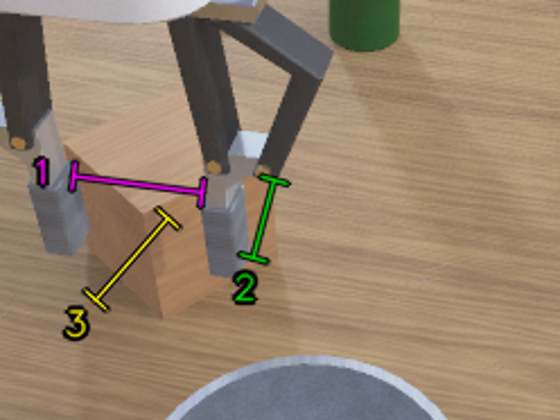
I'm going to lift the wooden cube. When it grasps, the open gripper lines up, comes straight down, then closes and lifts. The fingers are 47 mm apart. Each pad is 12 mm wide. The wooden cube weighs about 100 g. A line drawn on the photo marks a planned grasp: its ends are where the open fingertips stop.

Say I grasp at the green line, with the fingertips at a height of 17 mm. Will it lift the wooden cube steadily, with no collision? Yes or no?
No
